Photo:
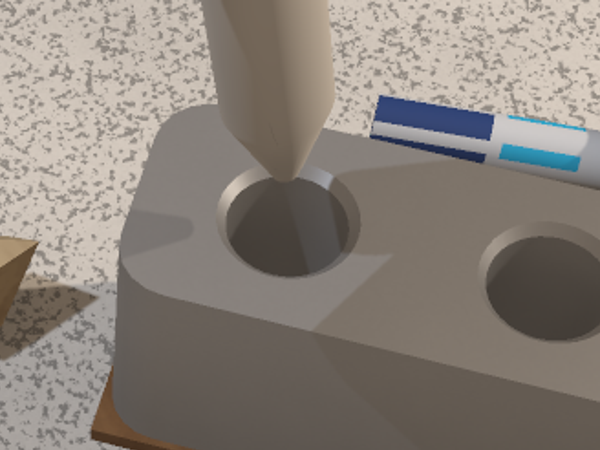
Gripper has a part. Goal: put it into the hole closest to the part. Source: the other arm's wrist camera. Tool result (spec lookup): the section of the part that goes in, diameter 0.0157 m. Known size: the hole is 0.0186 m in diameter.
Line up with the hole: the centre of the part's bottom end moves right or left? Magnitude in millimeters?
1.7 mm right
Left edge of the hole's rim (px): (227, 209)
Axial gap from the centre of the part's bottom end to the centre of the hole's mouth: 10.4 mm
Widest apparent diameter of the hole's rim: 125 px
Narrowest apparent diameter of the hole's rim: 100 px
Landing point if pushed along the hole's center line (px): (277, 219)
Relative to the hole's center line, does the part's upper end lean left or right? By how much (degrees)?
12 deg left
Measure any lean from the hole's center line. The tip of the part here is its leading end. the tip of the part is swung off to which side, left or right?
right
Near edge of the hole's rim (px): (279, 269)
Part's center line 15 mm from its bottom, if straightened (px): (299, 95)
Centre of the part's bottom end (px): (285, 171)
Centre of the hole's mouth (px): (288, 219)
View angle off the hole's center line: 39 deg
